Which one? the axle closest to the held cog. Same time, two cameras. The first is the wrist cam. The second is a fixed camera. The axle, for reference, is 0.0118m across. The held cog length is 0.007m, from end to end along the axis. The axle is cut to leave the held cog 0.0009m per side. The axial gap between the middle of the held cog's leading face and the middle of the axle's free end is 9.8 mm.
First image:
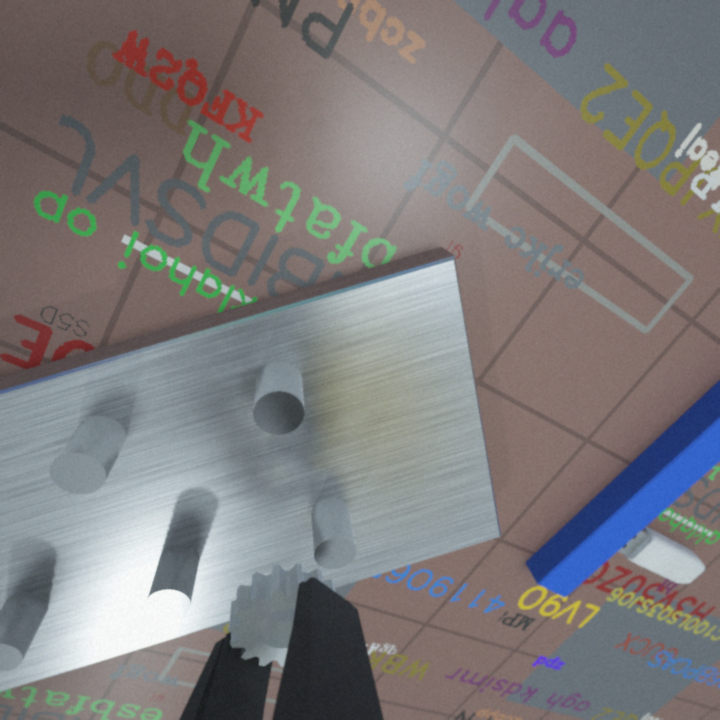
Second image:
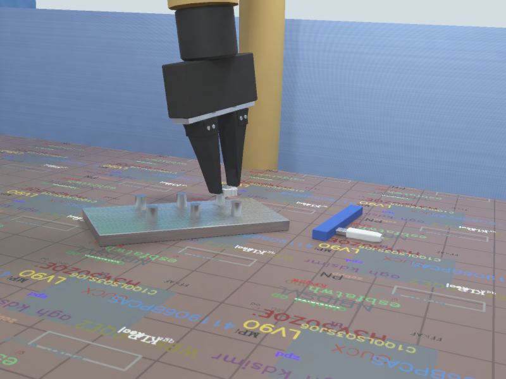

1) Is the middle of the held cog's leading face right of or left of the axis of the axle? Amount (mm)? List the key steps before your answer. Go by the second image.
Leading end at [224, 193], axle at [236, 201]
Gap along the axis ≈ 9.8 mm
Pushed straight on, it lands at [224, 202]
Its miss has a component of 11.9 px left
Scale that way ≈ 0.9 px/mm
Offset = 11.9 / 0.9 = 13.2 mm
Answer: 13.2 mm left

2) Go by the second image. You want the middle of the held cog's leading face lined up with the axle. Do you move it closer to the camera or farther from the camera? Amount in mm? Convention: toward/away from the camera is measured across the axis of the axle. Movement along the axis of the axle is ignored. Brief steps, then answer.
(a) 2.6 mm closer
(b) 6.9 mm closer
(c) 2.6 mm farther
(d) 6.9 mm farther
The second image: leading end at [224, 193], axle at [236, 201]
The first image: leading end at [285, 603], axle at [335, 553]
Let g be the gap along the axis, d the offset away from the second image's camera, and s the offset to the right in the second image
s ≈ -13.2 mm
In the second image it looks 7.8 mm out along the axis: 0.97 g + 0.25 d = 7.8
In the first image it looks 9.8 mm out along the axis: 0.74 g - 0.66 d + 0.15 s = 9.8
Solving: g = 9.8 mm, d = -6.9 mm
Answer: d
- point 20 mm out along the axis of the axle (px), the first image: [343, 620]
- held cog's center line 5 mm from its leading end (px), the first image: [285, 620]
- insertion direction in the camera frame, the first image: [-0.15, -0.42, 0.90]
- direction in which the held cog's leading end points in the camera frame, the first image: [-0.17, -0.39, 0.90]
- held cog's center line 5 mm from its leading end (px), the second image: [225, 189]
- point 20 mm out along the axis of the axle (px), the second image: [237, 184]
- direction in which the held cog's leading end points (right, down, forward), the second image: [-0.08, 0.98, 0.20]
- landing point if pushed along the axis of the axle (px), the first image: [285, 571]
